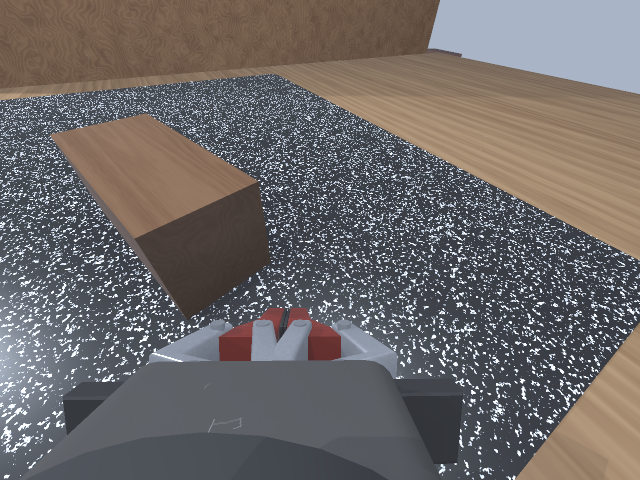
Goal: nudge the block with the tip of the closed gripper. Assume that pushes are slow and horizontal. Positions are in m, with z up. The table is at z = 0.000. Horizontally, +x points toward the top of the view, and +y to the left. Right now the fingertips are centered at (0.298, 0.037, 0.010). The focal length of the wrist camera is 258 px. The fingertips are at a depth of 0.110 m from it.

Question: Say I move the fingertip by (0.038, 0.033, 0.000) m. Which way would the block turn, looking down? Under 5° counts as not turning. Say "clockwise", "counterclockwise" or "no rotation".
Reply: no rotation

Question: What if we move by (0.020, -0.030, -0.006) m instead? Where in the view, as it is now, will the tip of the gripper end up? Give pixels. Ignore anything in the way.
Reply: (352, 301)

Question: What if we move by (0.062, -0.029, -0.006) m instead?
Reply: (344, 243)
